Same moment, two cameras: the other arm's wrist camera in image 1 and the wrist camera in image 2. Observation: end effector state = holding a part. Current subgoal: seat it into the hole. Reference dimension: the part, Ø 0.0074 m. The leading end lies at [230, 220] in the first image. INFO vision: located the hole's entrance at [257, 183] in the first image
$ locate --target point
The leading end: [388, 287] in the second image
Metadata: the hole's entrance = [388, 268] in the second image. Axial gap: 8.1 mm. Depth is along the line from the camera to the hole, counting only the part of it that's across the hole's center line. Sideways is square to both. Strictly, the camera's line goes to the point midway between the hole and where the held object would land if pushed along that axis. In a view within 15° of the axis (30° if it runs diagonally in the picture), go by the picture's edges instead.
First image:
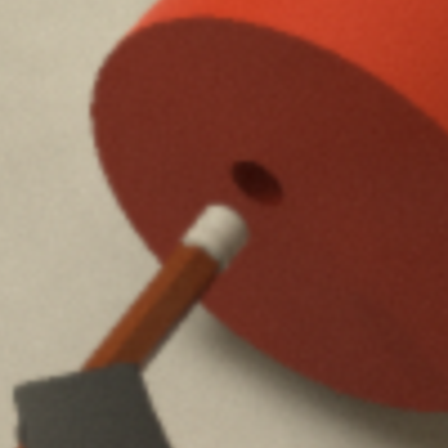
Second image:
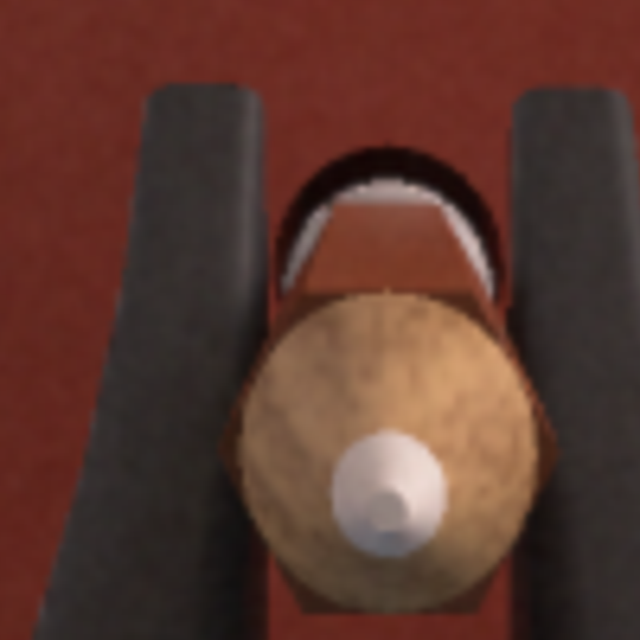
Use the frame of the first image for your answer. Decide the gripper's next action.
It's lined up and straight, so slide it straight in.
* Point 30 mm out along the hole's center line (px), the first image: [145, 323]
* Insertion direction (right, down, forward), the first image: [0.53, -0.70, 0.48]
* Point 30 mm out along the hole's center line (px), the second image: [387, 307]
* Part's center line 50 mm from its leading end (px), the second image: [388, 379]
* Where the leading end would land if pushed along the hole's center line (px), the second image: [388, 278]
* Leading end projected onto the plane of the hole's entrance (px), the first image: [259, 184]
